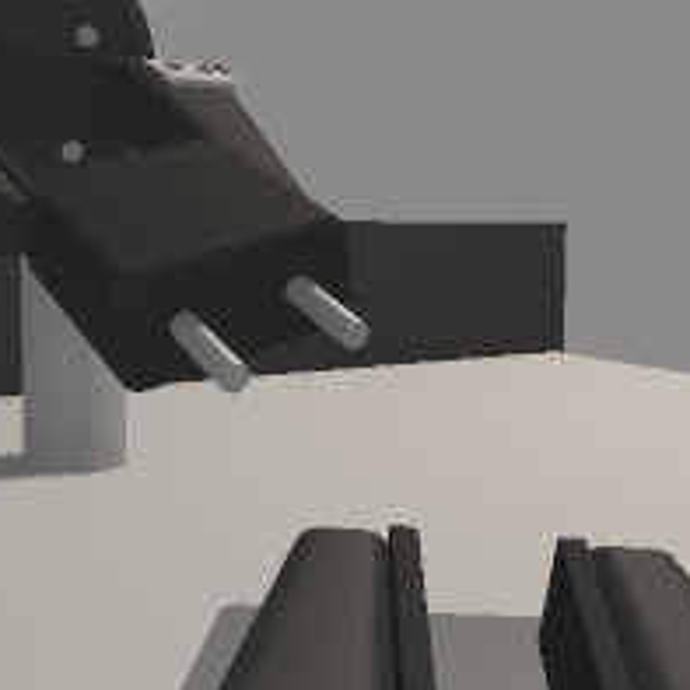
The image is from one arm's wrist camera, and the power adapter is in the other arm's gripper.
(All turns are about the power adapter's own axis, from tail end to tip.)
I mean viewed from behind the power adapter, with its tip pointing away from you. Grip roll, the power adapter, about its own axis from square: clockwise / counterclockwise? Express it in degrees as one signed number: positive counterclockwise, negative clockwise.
-16
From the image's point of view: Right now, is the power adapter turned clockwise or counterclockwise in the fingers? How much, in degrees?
counterclockwise, 16°
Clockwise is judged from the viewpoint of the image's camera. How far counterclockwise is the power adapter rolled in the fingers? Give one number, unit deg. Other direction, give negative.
16
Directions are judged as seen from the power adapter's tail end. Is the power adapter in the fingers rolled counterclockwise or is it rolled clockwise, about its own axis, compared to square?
clockwise
